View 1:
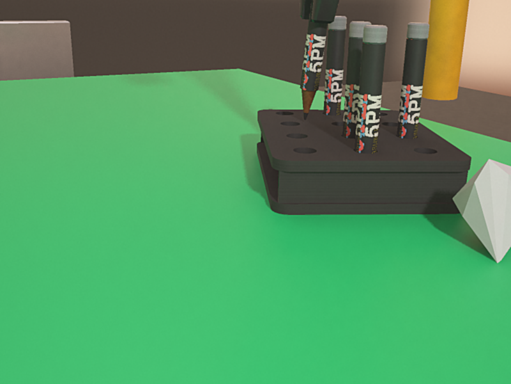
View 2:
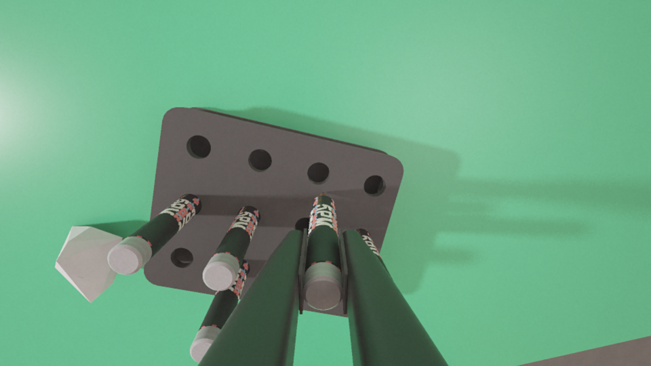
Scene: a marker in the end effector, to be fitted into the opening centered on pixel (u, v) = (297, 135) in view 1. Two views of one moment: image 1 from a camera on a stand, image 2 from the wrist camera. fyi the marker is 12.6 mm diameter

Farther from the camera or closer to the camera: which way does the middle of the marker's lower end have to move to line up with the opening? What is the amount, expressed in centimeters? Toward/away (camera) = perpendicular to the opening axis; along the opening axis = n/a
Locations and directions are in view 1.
closer, 4.2 cm
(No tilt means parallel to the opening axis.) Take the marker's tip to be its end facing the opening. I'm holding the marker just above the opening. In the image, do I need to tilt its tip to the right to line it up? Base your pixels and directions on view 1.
Yes
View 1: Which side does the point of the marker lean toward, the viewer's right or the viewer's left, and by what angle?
The viewer's left, 5°
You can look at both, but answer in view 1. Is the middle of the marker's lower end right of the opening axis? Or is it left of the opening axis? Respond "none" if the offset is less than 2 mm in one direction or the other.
right
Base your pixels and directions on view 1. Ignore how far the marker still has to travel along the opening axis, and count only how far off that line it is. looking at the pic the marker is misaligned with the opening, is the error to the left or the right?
to the right
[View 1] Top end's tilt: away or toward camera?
toward
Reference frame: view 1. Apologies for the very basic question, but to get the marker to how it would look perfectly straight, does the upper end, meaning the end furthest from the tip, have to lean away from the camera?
Yes
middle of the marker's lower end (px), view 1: (304, 119)
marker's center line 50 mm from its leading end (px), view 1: (314, 46)
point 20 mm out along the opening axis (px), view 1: (298, 104)
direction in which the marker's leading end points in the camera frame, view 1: [-0.10, 0.93, 0.36]
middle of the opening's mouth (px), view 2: (260, 160)
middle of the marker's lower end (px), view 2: (323, 193)
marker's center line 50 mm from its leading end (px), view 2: (323, 230)
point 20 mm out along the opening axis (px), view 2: (254, 167)
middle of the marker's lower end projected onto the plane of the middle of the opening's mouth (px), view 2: (322, 192)
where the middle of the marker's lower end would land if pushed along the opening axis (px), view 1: (304, 122)
